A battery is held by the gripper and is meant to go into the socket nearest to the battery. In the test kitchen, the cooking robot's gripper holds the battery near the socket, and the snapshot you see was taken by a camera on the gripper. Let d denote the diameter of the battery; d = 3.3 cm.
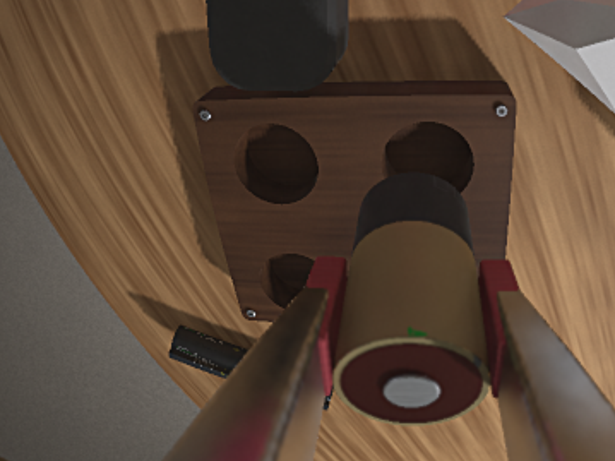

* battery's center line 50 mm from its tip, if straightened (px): (406, 339)
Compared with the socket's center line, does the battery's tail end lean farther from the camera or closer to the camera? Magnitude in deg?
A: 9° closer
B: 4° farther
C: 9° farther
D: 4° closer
B
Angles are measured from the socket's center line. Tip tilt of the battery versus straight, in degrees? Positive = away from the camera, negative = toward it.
-4°
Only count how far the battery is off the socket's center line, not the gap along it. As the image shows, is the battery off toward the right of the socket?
No
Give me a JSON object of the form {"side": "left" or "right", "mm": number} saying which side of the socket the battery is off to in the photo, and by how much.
{"side": "left", "mm": 3.8}
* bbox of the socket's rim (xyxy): [381, 121, 473, 204]
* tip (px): (413, 218)
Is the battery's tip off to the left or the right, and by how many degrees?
The left, 2°
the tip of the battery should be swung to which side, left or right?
right
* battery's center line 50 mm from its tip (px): (411, 348)
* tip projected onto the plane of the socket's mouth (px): (417, 162)
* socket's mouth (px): (427, 165)
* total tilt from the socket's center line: 4°
